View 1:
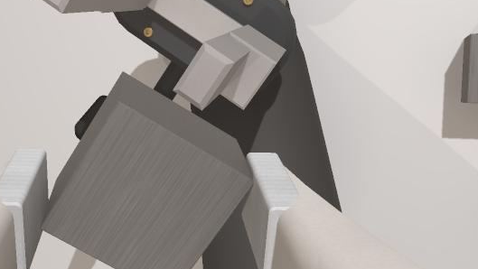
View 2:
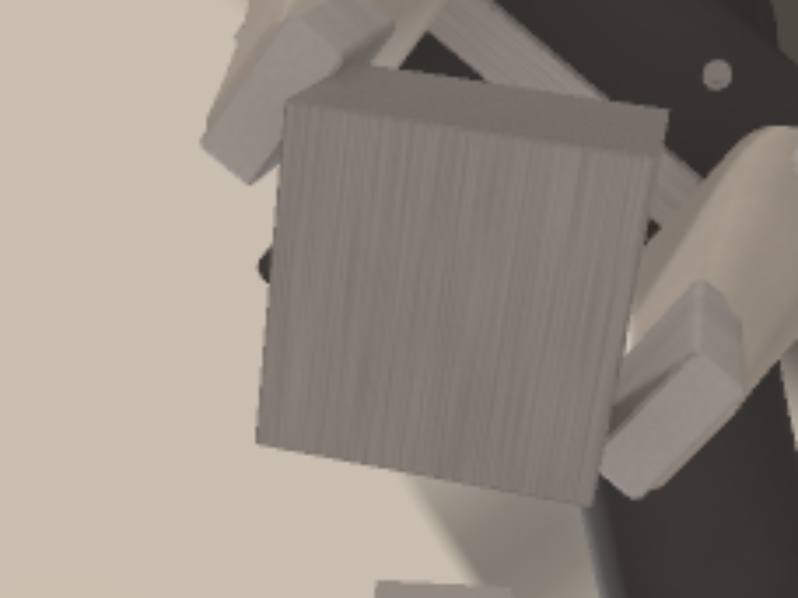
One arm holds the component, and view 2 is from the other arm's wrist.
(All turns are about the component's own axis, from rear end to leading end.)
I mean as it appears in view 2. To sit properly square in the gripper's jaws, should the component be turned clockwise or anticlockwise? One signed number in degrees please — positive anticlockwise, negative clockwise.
-30.9
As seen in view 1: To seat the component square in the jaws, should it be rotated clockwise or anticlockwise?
anticlockwise
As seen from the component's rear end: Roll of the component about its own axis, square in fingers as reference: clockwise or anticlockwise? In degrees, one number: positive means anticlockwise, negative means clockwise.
-30.9
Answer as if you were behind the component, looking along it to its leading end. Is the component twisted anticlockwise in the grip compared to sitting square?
no
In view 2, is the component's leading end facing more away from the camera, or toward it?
toward
